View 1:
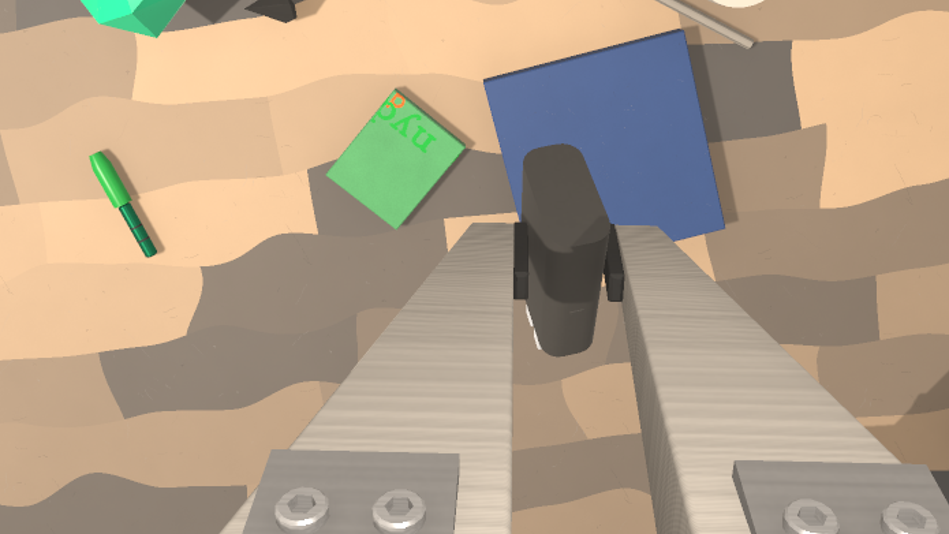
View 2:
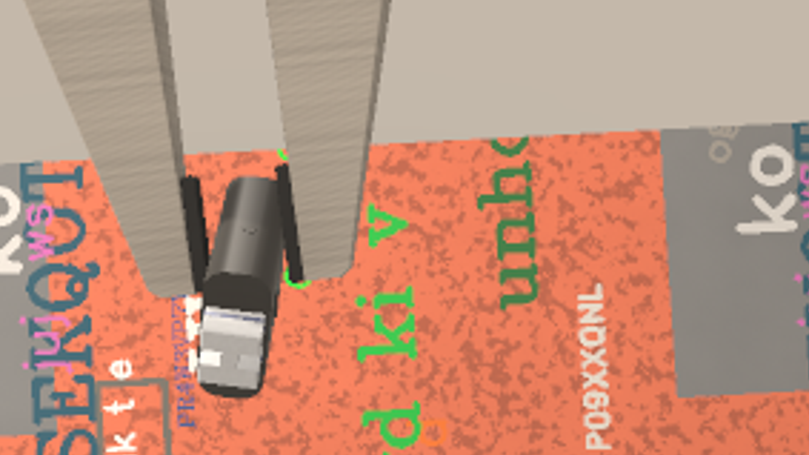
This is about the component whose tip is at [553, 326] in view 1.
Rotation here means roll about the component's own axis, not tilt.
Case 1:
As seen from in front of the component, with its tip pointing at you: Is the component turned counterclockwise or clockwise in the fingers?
Clockwise

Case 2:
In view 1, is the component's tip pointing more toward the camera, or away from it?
Away

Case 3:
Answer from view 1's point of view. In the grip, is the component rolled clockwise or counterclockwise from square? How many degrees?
16° counterclockwise
